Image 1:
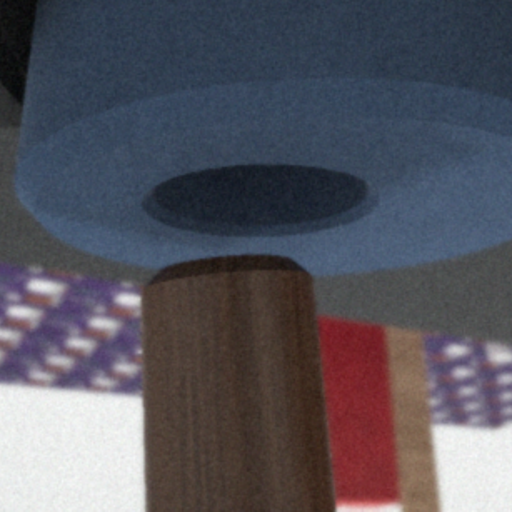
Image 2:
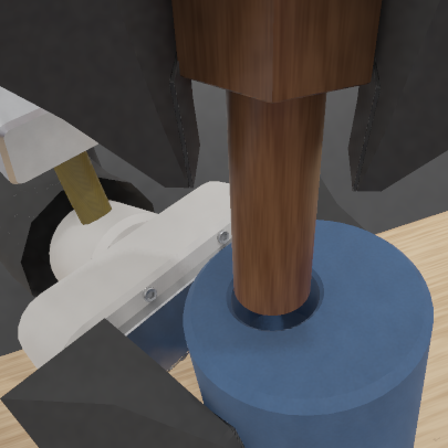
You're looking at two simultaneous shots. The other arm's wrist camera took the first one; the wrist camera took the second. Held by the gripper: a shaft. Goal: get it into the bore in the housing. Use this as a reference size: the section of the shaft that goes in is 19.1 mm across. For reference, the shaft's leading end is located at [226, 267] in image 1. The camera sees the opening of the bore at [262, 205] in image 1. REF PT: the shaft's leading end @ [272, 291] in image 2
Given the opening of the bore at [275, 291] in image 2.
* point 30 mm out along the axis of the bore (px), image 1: [266, 510]
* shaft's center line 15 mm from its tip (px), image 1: [235, 411]
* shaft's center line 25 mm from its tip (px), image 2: [273, 213]
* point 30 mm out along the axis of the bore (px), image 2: [265, 202]
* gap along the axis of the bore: 6 mm
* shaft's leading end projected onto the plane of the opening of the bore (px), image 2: [273, 307]
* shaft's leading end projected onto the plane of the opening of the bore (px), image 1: [226, 215]

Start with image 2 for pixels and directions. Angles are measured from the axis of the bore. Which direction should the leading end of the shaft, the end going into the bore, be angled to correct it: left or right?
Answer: right

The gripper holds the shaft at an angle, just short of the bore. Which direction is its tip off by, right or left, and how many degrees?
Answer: Left, 5 degrees

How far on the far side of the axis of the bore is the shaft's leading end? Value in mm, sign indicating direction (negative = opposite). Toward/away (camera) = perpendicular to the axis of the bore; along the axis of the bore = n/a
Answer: -5

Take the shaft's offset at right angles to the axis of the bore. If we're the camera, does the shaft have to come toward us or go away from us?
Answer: away from us

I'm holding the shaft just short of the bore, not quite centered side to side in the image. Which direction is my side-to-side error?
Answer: Leftward.

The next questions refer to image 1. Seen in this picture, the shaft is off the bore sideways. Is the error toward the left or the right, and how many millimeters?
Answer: Toward the left, 4 mm

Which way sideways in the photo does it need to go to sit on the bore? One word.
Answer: right

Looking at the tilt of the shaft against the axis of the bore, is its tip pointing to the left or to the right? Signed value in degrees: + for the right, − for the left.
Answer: -4
